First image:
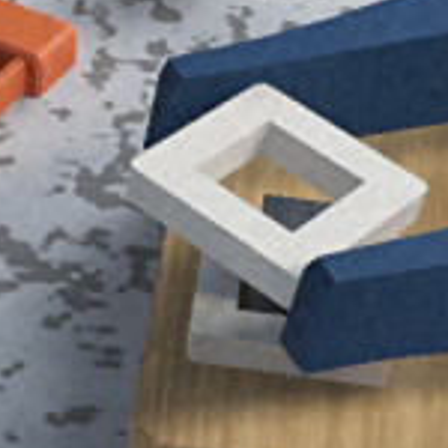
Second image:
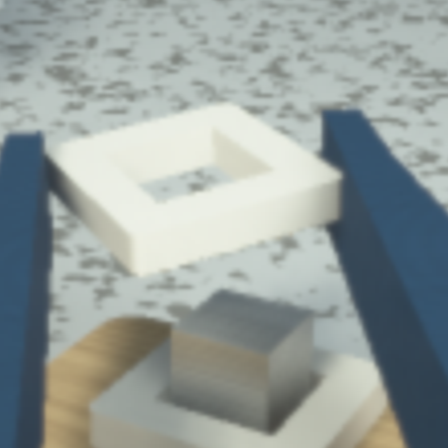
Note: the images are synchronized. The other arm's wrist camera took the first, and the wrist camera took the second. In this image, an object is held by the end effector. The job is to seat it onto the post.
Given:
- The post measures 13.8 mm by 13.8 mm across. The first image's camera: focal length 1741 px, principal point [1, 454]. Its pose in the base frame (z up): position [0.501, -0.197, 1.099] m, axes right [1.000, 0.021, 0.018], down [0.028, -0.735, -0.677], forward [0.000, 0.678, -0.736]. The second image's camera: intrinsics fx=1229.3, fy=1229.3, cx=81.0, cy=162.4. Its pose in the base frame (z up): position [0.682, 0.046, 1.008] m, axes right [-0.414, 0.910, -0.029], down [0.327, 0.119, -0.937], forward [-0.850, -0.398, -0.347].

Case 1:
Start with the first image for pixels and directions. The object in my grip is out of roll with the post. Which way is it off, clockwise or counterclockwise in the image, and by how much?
Clockwise, by 34°.
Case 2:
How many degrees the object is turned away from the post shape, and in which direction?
34° clockwise
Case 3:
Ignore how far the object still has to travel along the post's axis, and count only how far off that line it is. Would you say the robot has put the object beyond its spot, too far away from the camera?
No
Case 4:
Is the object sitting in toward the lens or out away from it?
in
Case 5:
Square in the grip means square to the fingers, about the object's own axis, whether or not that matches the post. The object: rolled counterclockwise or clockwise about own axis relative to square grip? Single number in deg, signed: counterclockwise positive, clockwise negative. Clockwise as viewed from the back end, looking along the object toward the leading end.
24
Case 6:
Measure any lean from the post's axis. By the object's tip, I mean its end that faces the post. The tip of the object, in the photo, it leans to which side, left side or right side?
left
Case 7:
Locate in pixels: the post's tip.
[306, 228]
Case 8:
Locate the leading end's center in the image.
[270, 208]
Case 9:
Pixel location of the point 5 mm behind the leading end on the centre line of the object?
[279, 180]
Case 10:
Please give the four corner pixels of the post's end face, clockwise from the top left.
[263, 193], [355, 205], [351, 265], [256, 252]
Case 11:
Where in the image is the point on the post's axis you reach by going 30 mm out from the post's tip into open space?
[339, 57]
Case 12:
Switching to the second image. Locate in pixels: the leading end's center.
[188, 201]
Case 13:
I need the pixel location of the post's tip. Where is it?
[243, 319]
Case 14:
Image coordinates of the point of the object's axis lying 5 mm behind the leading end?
[186, 168]
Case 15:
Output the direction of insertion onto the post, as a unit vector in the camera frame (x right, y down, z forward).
[0.03, 0.94, 0.35]
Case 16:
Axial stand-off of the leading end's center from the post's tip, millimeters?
12 mm
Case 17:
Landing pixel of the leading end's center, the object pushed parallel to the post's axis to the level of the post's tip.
[188, 282]
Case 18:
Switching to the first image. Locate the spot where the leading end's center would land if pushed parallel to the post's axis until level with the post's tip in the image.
[259, 273]
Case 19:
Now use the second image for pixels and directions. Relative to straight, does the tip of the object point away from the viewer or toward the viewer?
away
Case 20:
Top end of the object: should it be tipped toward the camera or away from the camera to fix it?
away
